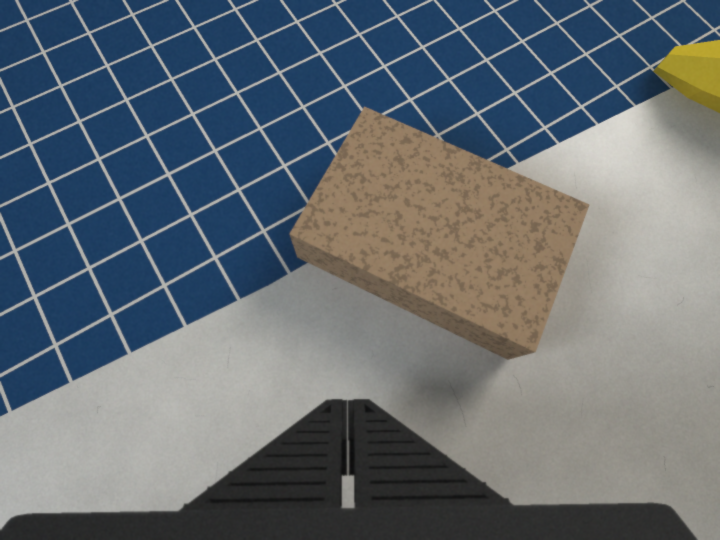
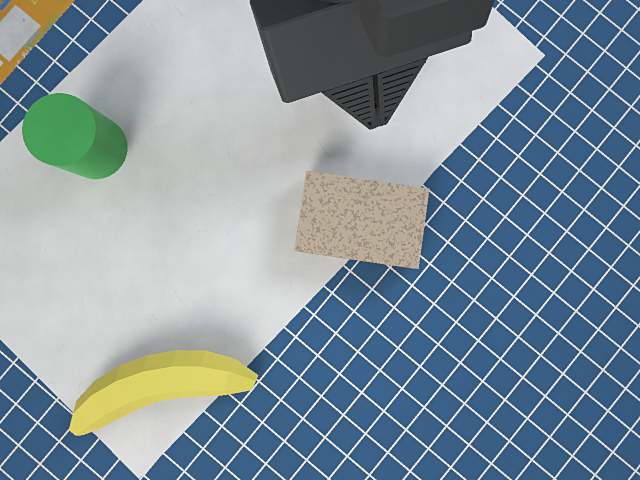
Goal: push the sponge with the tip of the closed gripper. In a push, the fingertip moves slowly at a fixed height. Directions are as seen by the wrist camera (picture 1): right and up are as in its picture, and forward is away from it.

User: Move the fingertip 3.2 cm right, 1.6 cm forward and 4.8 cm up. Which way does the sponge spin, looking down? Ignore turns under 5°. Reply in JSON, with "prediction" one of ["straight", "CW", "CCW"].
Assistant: {"prediction": "CCW"}

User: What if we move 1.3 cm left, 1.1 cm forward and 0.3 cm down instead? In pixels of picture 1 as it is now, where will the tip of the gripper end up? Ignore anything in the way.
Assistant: [313, 413]

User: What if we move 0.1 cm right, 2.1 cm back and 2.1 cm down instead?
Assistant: [349, 519]

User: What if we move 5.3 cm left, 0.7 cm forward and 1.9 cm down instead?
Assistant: [191, 465]
